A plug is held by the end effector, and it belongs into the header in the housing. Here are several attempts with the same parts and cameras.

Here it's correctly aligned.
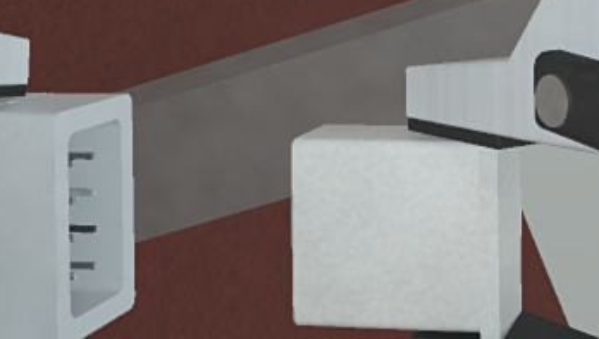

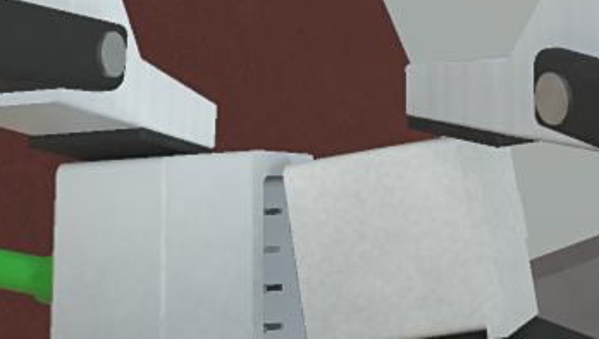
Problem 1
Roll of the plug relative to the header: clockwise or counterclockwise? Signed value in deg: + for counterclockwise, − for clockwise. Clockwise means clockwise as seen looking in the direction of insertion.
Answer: 6
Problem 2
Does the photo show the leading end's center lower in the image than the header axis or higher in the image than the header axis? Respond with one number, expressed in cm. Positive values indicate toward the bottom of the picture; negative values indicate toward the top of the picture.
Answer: -0.2
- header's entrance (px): [285, 268]

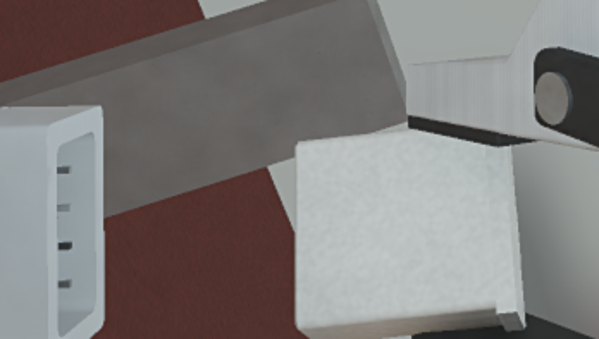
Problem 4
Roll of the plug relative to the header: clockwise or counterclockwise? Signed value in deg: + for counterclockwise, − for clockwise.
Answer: -27
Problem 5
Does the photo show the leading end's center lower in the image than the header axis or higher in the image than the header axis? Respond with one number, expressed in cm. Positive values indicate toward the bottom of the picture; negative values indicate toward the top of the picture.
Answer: 0.2
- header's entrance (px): [77, 231]
